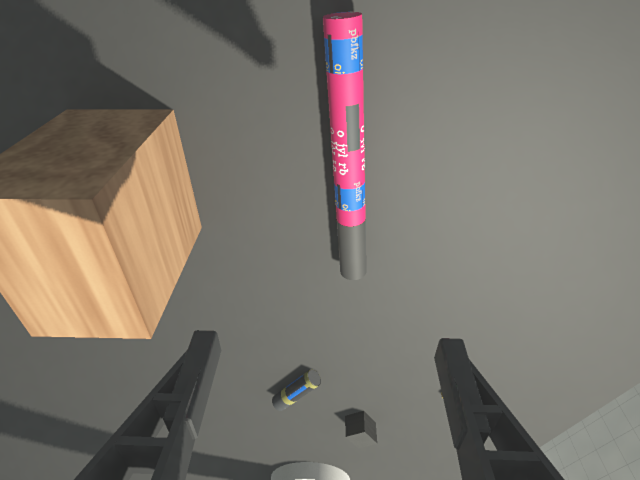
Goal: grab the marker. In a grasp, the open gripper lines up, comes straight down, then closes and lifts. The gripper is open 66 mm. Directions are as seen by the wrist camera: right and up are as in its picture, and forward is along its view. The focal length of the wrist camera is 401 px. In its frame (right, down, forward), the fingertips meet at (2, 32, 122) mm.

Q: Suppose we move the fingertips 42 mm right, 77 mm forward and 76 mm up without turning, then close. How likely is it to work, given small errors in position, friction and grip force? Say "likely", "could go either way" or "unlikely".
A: unlikely
